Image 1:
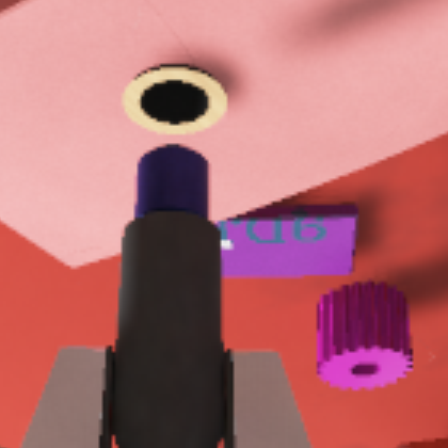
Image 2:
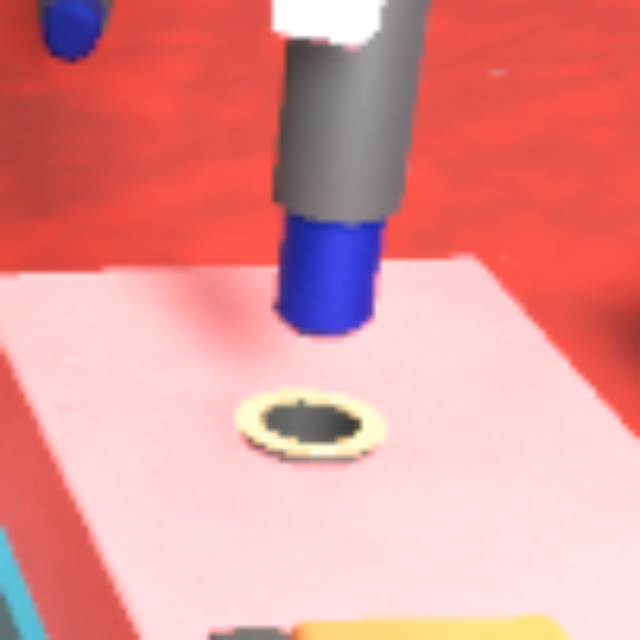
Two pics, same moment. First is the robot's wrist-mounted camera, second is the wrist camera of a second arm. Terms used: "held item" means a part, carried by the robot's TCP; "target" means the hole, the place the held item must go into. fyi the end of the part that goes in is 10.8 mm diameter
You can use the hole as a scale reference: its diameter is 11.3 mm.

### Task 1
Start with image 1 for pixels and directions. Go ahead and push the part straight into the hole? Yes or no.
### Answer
Yes. It's lined up and straight, so push it straight in.

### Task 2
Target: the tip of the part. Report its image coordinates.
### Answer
[173, 158]

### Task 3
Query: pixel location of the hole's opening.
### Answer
[174, 102]

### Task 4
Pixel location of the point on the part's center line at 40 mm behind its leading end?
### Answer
[168, 404]

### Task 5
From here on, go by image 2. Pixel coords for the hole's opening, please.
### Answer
[310, 422]

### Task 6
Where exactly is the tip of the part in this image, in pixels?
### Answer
[321, 325]

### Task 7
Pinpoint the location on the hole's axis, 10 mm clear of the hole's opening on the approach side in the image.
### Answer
[320, 336]

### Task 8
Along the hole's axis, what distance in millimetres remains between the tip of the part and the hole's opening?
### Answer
11 mm

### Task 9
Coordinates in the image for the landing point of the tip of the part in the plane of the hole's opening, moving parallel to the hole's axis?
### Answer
[310, 421]

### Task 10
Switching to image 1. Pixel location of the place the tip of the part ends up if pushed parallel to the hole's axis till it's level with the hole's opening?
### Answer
[174, 102]
